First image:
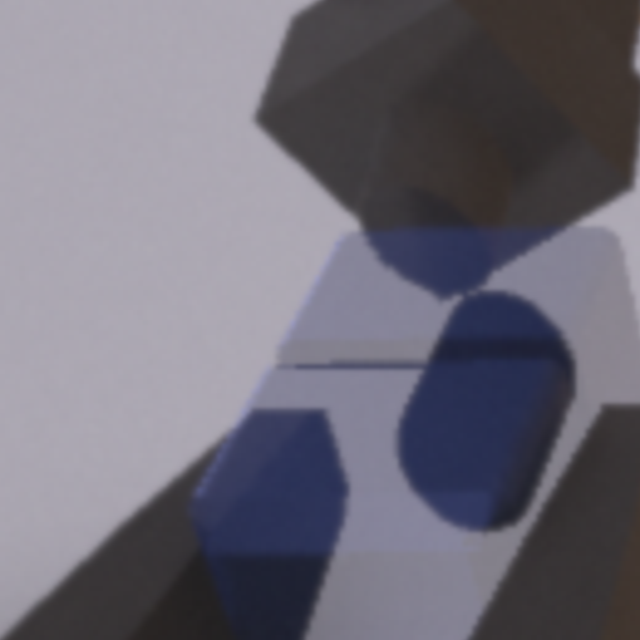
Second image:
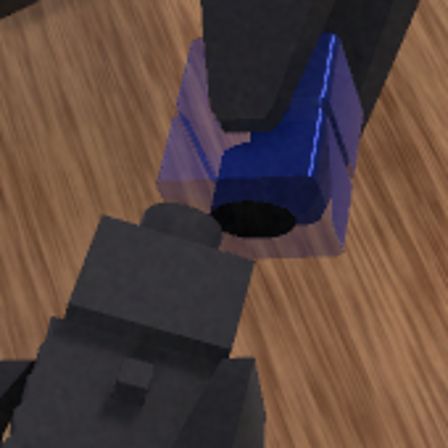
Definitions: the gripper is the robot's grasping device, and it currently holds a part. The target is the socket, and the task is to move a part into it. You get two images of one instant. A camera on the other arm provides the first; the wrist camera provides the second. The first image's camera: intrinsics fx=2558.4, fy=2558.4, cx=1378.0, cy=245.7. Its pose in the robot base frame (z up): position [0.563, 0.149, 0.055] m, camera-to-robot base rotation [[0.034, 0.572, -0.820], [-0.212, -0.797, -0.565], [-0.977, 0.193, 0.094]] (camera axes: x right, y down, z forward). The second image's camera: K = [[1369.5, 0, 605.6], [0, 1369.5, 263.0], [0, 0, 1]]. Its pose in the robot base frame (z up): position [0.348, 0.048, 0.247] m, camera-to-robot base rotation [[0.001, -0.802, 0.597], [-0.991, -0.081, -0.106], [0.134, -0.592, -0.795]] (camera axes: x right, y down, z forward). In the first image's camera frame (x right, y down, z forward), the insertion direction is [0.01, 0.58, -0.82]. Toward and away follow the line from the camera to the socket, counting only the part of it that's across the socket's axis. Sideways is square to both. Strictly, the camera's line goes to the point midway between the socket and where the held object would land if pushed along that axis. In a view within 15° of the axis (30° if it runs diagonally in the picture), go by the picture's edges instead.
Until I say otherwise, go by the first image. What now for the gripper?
Swing the part's tail end 7.1° right and 4.3° towards the camera, pivoting on its tip. Turn it 28.5° counterclockwise, as seen from its tail end. Move the part 6.9 mm right and 2.9 mm away from the camera. Then guide it straight in.
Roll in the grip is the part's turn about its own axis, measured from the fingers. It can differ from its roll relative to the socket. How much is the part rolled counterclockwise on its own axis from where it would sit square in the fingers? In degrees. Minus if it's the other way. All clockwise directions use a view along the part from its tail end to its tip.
-25.5
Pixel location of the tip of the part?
[425, 240]
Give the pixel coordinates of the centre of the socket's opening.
[510, 361]
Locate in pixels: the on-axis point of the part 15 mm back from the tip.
[461, 101]
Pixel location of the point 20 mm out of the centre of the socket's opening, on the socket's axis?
[595, 166]
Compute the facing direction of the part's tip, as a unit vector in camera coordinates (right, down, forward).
[0.16, 0.57, -0.81]
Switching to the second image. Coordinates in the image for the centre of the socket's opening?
[252, 220]
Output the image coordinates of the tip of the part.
[184, 222]
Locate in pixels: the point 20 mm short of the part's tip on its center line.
[139, 360]
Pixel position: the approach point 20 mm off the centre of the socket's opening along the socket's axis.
[224, 368]
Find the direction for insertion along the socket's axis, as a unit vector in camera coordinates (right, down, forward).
[0.00, -0.82, 0.58]
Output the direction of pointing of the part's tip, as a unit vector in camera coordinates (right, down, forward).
[0.01, -0.72, 0.69]
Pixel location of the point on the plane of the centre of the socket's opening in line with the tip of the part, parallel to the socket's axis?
[189, 198]
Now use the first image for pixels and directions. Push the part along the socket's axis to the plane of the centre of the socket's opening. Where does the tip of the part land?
[407, 276]
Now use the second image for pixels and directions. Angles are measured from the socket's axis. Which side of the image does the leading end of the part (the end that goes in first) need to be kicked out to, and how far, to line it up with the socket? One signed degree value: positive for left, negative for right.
3.3°
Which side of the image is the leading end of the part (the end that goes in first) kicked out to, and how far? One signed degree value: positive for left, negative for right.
-3.3°
